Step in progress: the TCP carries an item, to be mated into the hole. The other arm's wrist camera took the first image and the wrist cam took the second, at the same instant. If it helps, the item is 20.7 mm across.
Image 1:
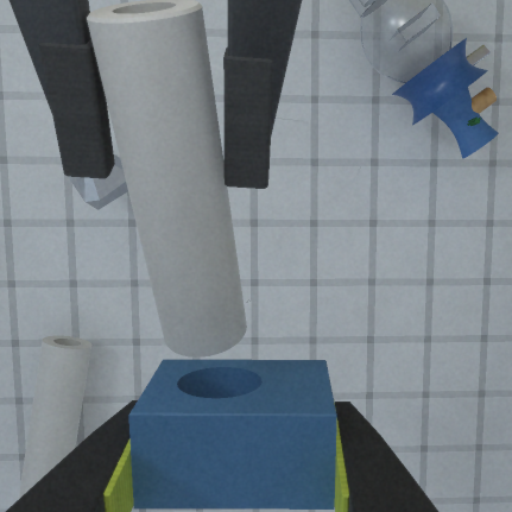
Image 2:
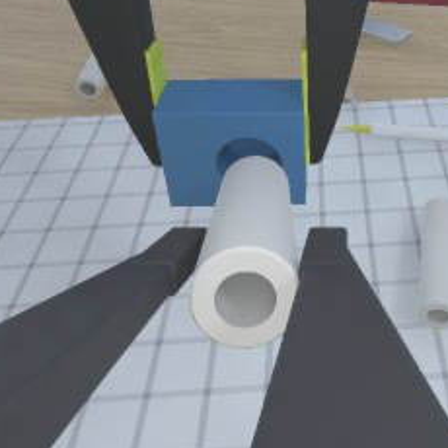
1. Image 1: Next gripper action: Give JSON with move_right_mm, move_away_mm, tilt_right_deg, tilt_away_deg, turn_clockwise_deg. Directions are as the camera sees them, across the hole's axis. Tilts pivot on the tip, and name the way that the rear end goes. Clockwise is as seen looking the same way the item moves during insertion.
{"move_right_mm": 3.4, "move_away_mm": 0.5, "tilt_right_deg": 7, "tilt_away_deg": 21, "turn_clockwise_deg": 0}
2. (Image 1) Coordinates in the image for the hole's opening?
[220, 381]
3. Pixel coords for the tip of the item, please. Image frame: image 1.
[205, 330]
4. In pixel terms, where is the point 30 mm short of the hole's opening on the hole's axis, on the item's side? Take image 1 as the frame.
[217, 266]
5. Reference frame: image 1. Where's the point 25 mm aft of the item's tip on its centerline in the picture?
[189, 243]
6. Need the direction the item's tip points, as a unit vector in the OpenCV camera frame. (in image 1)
[0.07, 0.83, 0.56]
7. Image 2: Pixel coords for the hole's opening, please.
[249, 165]
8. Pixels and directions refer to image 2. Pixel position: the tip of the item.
[255, 188]
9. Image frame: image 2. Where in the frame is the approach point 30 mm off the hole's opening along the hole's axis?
[239, 225]
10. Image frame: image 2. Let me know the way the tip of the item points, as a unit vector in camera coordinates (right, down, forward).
[-0.14, -0.22, 0.96]
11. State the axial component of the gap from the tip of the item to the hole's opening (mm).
14.0 mm
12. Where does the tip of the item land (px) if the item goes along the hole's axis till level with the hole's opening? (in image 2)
[258, 162]
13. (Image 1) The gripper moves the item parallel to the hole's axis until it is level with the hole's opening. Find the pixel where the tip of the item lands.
[206, 382]
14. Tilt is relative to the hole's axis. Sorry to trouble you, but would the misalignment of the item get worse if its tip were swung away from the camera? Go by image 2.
Yes
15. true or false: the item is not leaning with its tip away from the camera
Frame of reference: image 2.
false
